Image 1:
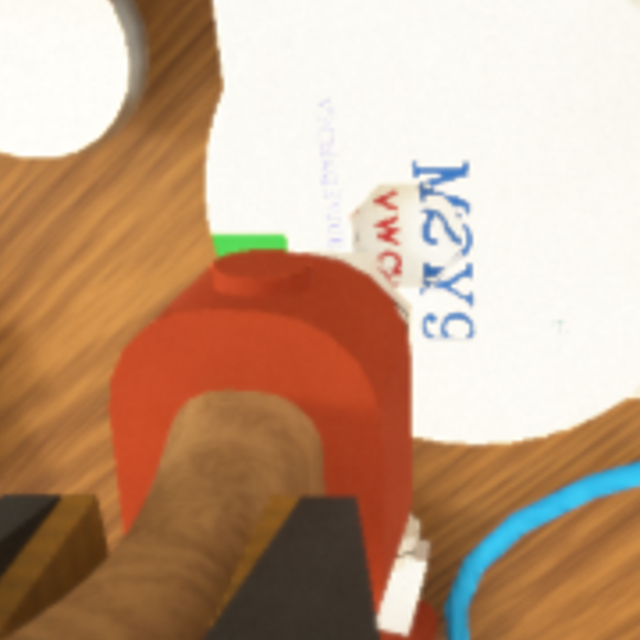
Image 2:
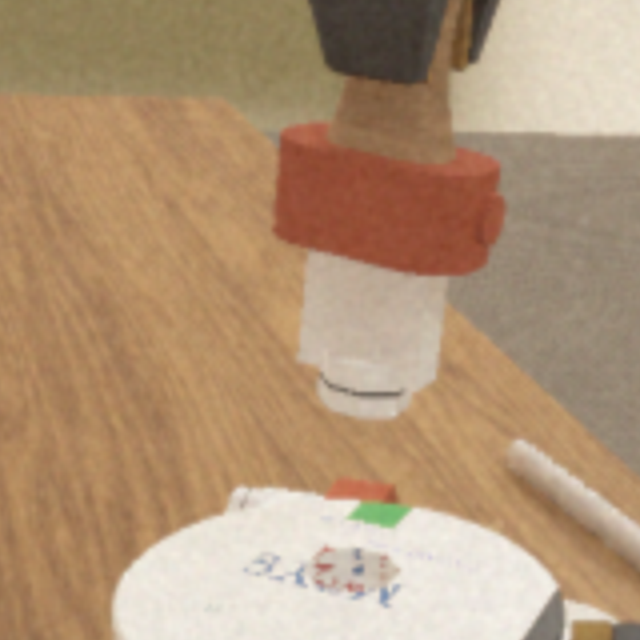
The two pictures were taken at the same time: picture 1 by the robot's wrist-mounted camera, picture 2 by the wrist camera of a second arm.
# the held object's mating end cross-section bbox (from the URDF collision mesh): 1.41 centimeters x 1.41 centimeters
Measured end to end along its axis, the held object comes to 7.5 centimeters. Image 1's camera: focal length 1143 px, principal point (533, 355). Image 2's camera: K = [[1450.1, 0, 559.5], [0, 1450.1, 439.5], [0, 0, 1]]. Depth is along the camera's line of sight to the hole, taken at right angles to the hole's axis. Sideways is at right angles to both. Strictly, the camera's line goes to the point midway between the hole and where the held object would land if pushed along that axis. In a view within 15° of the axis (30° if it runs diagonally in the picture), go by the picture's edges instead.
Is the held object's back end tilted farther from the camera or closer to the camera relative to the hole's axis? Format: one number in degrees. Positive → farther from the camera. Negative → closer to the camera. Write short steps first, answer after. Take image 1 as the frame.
Tip at (353, 322)
50 mm back along its center line: (221, 548)
If it were straight, that would be at (242, 577)
The difference has a component of 18.7 px closer to the camera
At about 10.29 px/mm, that's 18.7 / 10.29 = 1.8 mm
Its back end leans asin(1.8 / 50) = 2° that way, so its tip points farther from the camera
Answer: -2
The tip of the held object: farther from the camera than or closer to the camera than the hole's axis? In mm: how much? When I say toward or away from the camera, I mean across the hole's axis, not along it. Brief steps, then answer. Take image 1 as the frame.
Image 1: tip at (353, 322), hole at (407, 236)
Image 2: tip at (363, 401), hole at (351, 569)
Let g be the gap along the axis, d the offset away from image 1's camera, and s the offset to the right in image 1
s ≈ -2.0 mm
In image 1 it looks 11.8 mm out along the axis: 0.36 g + 0.93 d + 0.02 s = 11.8
In image 2 it looks 27.6 mm out along the axis: 0.88 g + 0.35 d - 0.32 s = 27.6
Solving: g = 30.2 mm, d = 1.0 mm
Answer: farther, 1.0 mm
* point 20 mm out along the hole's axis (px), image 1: (385, 289)
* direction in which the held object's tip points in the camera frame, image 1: [0.06, -0.38, 0.92]
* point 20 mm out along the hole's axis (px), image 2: (356, 463)
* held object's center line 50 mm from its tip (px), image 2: (396, 98)
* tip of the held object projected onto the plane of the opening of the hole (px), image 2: (356, 563)
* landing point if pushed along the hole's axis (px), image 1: (391, 236)
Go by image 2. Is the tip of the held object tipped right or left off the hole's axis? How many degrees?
left, 3°
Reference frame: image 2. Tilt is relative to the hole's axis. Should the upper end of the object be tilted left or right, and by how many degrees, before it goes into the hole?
Left, 3 degrees
